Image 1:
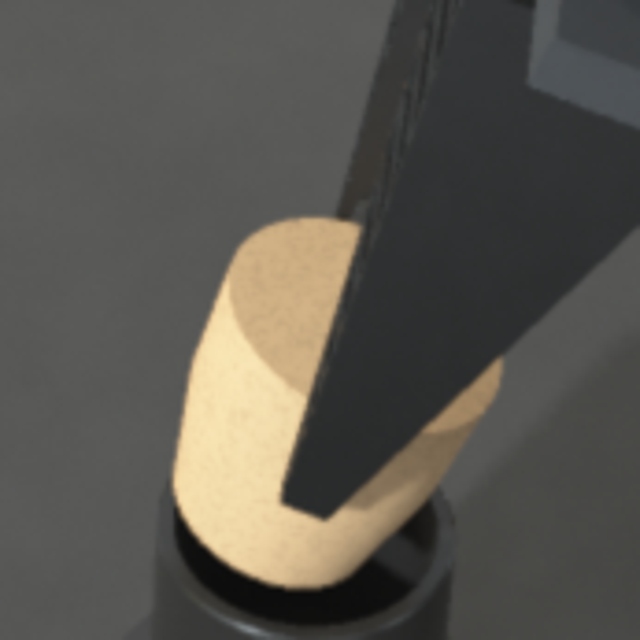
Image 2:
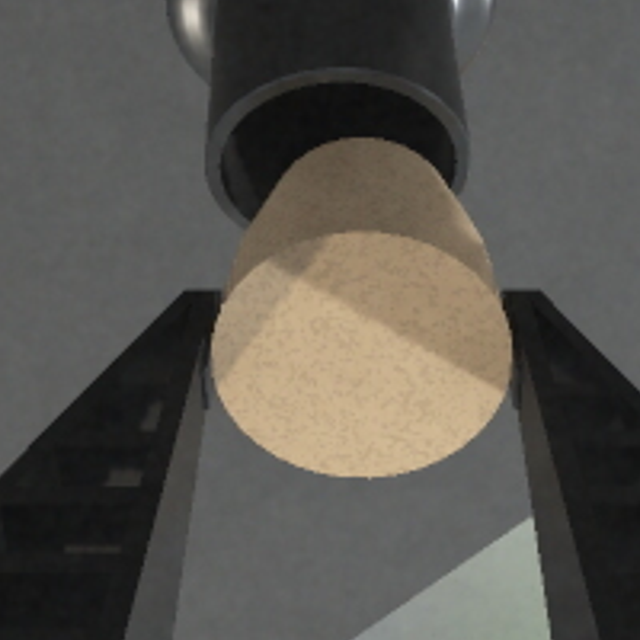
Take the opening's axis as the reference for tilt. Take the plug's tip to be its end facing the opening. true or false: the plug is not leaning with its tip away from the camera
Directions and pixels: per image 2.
false
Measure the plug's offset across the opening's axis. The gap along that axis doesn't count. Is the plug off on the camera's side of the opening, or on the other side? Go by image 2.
the other side
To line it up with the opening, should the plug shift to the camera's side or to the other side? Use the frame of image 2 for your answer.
the camera's side
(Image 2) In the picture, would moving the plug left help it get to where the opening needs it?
Yes
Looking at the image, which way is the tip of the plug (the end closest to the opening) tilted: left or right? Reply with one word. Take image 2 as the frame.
right
